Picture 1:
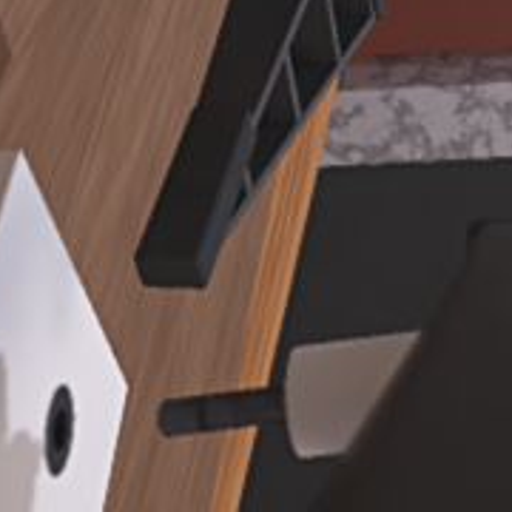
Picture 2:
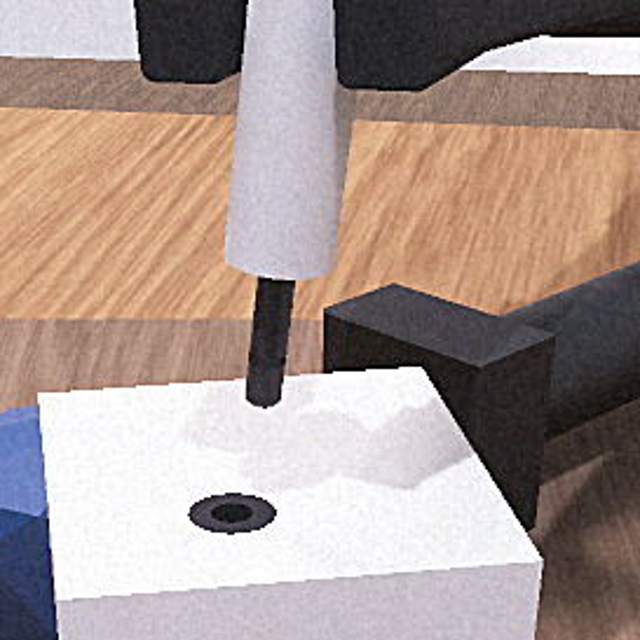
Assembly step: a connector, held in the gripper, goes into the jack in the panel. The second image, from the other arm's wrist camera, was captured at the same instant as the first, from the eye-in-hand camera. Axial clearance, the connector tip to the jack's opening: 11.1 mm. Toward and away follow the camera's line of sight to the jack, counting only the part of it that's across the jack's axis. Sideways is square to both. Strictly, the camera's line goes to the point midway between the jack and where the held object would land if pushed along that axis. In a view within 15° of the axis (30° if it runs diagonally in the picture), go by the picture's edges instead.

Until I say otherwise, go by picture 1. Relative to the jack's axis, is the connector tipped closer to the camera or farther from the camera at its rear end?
closer
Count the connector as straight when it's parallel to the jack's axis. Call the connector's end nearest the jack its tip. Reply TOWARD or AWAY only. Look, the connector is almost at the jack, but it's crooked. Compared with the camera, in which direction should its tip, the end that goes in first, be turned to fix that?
TOWARD
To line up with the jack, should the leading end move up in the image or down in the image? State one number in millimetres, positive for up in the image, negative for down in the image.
-0.5
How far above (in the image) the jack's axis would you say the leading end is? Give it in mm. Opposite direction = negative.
0.5
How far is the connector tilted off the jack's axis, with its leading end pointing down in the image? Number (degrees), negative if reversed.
4
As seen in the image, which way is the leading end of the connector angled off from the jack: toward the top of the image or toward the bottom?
bottom
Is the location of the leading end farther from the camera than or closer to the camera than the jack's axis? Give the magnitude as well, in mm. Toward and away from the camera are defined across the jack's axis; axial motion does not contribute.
3.2 mm closer
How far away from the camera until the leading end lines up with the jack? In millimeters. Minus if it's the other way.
3.2
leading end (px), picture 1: (160, 419)
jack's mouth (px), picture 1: (59, 429)
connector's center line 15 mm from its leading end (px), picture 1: (309, 400)
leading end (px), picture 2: (262, 402)
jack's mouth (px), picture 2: (232, 513)
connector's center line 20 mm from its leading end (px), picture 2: (286, 194)
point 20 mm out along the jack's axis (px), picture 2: (230, 319)
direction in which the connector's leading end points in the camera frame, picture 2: [-0.07, 0.83, 0.56]
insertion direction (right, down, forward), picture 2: [0.03, 0.84, 0.55]
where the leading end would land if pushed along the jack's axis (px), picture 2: (261, 506)
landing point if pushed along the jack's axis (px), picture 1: (48, 424)
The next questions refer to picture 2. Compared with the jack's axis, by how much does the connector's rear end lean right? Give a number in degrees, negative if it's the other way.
6
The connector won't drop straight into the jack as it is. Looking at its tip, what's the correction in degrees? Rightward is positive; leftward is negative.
+6°
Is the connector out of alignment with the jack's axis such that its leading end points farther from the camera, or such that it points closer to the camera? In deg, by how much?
1° farther
